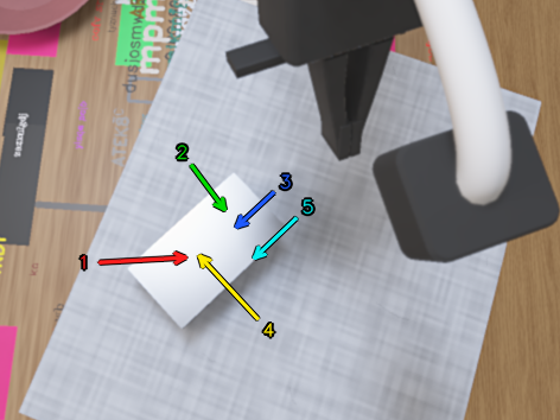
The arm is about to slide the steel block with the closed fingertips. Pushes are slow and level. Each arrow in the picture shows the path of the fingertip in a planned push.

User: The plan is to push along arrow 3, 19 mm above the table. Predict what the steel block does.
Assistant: It slides along with almost no turn.
